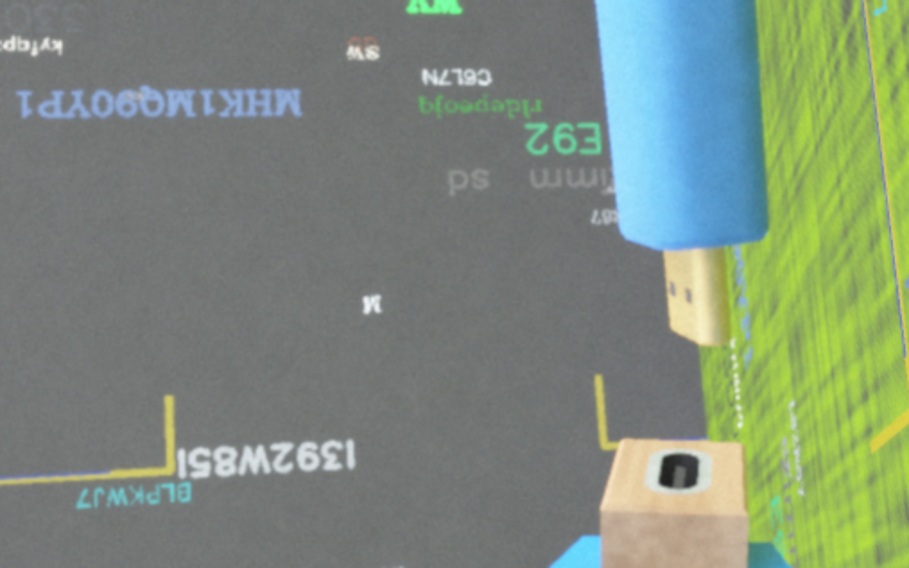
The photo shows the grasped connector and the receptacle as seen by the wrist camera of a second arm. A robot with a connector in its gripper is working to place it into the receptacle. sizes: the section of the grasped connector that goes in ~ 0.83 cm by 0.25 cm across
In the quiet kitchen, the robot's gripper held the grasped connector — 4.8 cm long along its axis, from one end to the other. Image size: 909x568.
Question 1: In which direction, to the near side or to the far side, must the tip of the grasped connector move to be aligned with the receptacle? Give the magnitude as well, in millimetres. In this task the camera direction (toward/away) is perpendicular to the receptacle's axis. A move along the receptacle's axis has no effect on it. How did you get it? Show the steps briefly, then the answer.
Tip at [700, 336], receptacle at [679, 470]
Gap along the axis ≈ 10.4 mm
Pushed straight in, it lands at [697, 471]
Its miss has a component of 0.5 px to the near side
Scale that way ≈ 4.21 px/mm
Offset = 0.5 / 4.21 = 0.1 mm
Answer: far side, 0.1 mm
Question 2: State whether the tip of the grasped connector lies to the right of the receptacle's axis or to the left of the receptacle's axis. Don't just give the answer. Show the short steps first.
Tip at [700, 336], receptacle at [679, 470]
Gap along the axis ≈ 10.4 mm
Pushed straight in, it lands at [697, 471]
Its miss has a component of 18.0 px right
Scale that way ≈ 13.18 px/mm
Offset = 18.0 / 13.18 = 1.4 mm
Answer: right
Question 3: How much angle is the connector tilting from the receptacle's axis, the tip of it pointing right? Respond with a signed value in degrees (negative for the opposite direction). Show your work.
Tip at [700, 336]
20 mm back along its center line: [676, 37]
If it were straight, that would be at [708, 37]
The difference has a component of 32.6 px left
At about 15.09 px/mm, that's 32.6 / 15.09 = 2.2 mm
Its back end leans asin(2.2 / 20) = 6° that way, so its tip points right
Answer: 6
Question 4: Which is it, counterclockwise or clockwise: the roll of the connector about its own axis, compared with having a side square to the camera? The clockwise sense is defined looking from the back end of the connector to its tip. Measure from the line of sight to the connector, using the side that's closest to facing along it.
counterclockwise
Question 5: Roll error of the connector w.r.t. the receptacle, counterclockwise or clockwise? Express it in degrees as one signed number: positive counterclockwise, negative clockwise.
21
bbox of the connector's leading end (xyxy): [672, 326, 731, 346]
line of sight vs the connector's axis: 79 degrees
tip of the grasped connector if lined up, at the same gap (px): [682, 335]
